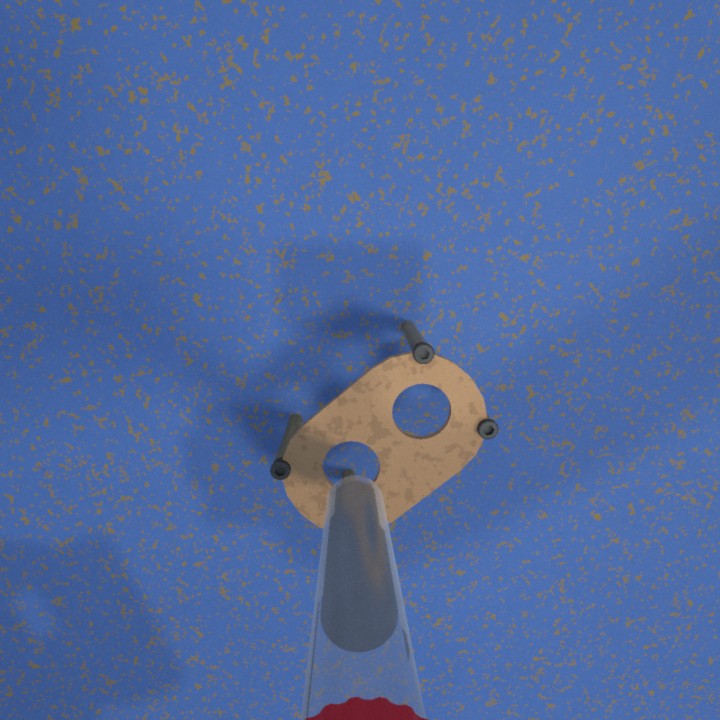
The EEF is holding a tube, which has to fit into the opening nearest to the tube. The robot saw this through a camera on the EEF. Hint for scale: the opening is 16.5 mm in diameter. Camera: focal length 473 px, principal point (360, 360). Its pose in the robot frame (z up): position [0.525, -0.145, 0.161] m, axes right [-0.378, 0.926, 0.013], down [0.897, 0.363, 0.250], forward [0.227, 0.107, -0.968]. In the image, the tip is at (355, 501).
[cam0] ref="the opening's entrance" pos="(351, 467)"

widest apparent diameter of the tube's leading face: 51 px
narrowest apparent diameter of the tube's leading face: 49 px
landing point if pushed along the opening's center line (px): (354, 469)
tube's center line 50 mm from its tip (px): (359, 631)
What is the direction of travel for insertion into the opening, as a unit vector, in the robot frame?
[0.00, 0.00, -1.00]
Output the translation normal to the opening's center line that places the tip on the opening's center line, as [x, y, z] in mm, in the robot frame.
[-0.1, -1.1, 0.0]
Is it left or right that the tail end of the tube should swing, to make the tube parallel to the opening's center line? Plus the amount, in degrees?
left, 1°
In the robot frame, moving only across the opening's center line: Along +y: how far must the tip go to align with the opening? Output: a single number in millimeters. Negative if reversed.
-1
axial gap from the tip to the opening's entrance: 17 mm
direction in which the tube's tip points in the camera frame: [-0.02, -0.09, 1.00]
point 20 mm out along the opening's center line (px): (350, 506)
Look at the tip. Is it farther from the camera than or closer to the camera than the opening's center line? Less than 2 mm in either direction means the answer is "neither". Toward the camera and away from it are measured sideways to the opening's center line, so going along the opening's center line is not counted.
neither
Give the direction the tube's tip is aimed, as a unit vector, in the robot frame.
[0.16, 0.05, -0.99]
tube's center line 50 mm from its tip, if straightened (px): (356, 681)
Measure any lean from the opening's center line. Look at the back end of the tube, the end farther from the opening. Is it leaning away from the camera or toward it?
Toward it
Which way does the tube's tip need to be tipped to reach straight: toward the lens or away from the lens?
Toward the lens, by 10°.
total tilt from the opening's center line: 10°
